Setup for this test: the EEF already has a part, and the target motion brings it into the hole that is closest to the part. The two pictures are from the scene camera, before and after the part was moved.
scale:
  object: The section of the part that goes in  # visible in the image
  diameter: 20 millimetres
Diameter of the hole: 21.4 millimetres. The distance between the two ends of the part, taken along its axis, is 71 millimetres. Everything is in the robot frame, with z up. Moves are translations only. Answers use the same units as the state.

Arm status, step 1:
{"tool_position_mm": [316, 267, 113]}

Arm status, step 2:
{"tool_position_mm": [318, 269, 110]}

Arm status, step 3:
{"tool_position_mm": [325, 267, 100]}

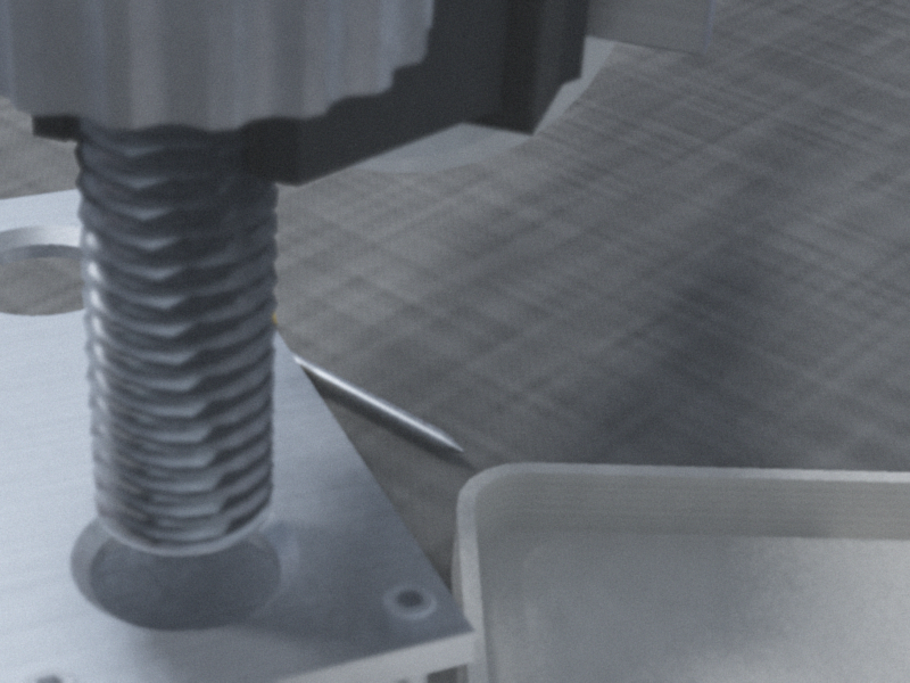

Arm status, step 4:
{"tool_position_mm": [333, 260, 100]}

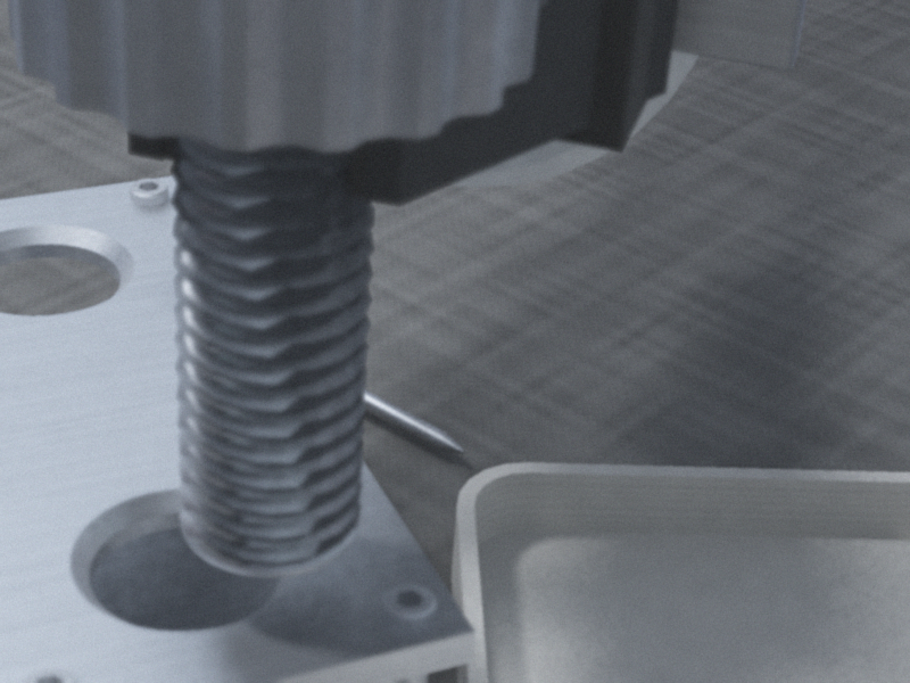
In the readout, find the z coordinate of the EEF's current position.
100 mm

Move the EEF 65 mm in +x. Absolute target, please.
[398, 260, 100]
